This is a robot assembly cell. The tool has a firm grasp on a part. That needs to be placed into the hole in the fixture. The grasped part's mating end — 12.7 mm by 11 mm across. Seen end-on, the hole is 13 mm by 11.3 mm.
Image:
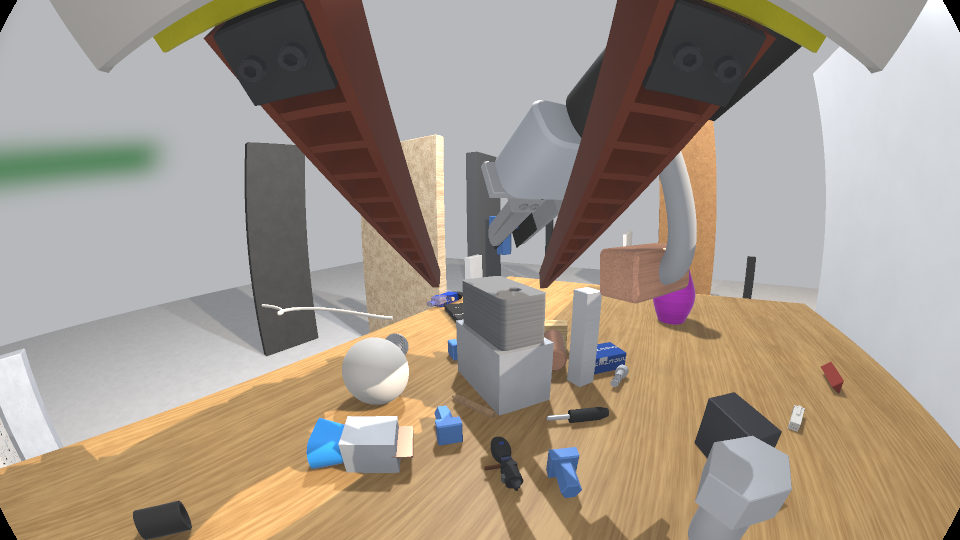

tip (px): (504, 254)
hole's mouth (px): (513, 289)
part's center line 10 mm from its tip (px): (504, 242)
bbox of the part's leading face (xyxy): [497, 253, 510, 254]
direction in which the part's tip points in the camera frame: [-0.01, 0.99, 0.14]
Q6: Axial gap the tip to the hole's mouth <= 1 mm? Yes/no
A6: no
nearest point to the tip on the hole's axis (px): (513, 255)
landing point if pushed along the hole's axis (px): (504, 286)
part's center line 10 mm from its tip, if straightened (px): (504, 242)
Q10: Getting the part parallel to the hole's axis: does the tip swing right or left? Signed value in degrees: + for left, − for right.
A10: -1
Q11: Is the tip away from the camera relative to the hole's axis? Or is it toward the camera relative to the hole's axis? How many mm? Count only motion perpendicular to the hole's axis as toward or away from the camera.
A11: Unclear from this view: probably between 8.0 mm away and 22.0 mm away. I'd look again from closer, or from another side.
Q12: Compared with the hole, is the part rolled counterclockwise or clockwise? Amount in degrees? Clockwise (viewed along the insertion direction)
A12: Hard to tell from this view: somewhere between 1 degree clockwise and 30 degrees counterclockwise. I'd look again from closer, or from another side.
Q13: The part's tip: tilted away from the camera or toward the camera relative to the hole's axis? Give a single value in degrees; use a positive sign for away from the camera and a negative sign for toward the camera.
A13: -2
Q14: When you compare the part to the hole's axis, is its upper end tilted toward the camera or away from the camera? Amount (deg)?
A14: away, 2 degrees
